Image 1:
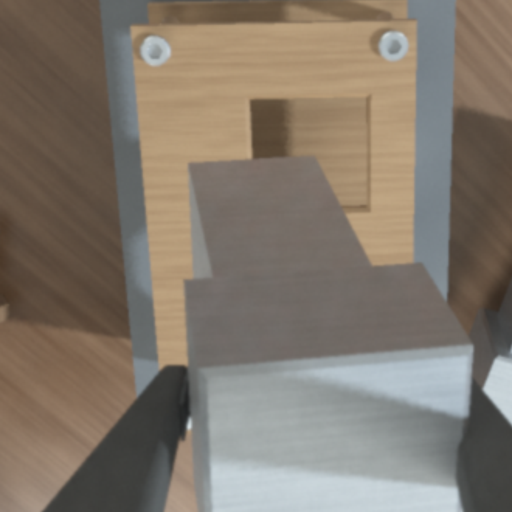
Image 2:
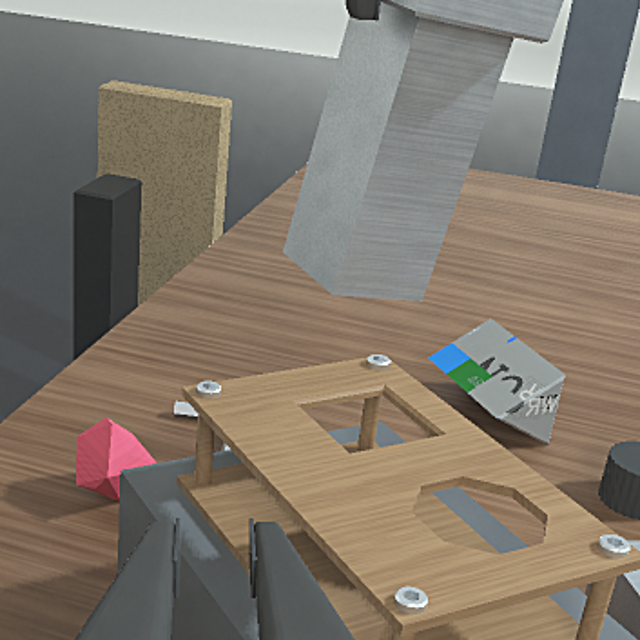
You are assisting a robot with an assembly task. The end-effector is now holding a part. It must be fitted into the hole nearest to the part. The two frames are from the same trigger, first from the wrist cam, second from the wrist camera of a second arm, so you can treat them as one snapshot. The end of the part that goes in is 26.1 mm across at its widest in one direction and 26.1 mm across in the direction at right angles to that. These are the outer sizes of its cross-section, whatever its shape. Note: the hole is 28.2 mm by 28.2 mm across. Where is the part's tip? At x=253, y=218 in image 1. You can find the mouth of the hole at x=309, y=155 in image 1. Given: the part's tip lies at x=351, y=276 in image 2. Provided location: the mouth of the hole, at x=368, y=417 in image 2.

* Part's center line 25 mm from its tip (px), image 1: x=269, y=268
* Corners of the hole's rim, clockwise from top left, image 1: x=248, y=100, x=367, y=97, x=367, y=208, x=253, y=210
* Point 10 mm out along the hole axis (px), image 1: x=309, y=168
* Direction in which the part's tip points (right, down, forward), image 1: [-0.17, -0.42, 0.89]
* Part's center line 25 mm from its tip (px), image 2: x=382, y=179
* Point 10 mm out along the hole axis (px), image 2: x=373, y=384
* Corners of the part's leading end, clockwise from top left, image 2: x=282, y=252, x=367, y=259, x=422, y=301, x=332, y=295
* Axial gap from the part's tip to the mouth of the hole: 42 mm
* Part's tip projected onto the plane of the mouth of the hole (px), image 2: x=331, y=424
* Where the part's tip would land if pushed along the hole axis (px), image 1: x=261, y=157
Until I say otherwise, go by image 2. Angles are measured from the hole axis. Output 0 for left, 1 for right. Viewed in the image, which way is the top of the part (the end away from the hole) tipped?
1
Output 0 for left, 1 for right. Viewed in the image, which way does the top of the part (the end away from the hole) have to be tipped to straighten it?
0
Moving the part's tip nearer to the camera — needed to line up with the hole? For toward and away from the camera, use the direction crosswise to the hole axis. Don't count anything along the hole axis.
No
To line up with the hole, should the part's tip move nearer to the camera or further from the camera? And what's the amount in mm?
7 mm further
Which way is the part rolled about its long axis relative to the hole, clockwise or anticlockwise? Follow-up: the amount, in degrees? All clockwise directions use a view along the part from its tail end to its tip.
1.1 degrees clockwise
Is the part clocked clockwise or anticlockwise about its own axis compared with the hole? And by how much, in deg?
1.1 degrees clockwise
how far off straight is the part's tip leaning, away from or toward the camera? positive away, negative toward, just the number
-3.7°
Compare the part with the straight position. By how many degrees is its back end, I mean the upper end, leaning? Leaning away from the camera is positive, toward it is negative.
+3.7°
